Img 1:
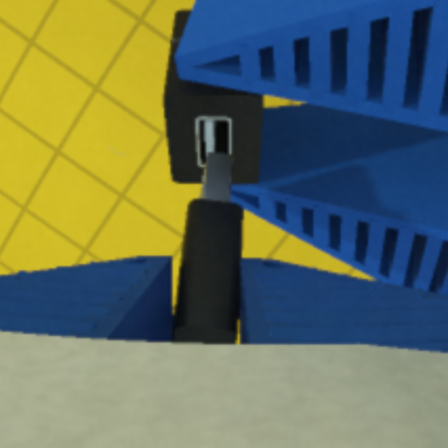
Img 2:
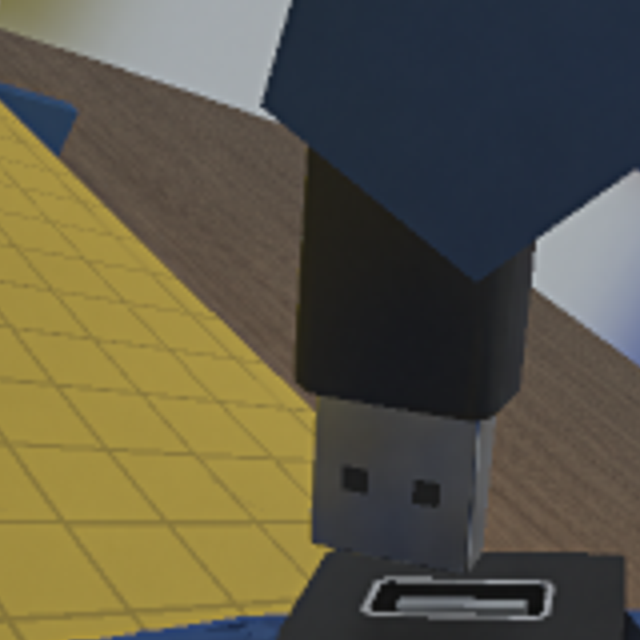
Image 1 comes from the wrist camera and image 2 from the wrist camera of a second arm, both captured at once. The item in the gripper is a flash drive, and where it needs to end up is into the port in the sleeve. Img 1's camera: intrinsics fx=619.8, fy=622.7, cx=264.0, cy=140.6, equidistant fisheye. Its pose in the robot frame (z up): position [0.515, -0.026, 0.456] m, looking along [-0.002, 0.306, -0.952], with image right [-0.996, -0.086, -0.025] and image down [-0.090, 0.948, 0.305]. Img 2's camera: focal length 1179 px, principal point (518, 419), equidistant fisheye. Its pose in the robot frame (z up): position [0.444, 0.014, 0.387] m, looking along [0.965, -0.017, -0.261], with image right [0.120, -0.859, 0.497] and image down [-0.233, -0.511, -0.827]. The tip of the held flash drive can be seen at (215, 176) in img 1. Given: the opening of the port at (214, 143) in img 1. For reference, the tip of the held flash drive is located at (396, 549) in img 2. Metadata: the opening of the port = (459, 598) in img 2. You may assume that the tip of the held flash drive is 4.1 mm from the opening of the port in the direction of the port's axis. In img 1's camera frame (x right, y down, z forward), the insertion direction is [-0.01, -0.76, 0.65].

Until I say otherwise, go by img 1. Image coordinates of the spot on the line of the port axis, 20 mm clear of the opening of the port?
(209, 239)
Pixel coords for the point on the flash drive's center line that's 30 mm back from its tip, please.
(204, 320)
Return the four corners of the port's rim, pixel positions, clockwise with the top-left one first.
(198, 118), (228, 119), (228, 165), (200, 165)
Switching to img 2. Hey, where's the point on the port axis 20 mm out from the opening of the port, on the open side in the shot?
(444, 334)
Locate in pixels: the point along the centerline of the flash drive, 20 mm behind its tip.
(416, 278)
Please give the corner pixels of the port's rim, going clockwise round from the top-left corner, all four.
(382, 581), (548, 584), (542, 616), (367, 612)
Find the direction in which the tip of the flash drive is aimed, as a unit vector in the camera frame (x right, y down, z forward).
[-0.10, 0.95, 0.30]
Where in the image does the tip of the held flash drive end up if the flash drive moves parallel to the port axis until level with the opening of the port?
(400, 599)
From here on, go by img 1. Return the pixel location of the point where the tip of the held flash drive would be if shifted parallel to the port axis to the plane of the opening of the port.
(216, 158)
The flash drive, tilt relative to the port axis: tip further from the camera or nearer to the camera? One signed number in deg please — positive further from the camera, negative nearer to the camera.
7.4
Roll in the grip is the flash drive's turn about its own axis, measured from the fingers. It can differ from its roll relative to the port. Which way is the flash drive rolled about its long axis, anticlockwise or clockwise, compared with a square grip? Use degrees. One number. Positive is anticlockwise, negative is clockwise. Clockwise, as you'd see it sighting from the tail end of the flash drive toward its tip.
-7.8
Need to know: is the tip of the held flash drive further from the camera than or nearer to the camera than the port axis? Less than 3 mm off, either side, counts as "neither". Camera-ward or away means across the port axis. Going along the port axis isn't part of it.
Further
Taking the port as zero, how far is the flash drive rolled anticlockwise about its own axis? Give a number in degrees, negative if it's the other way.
-8.1
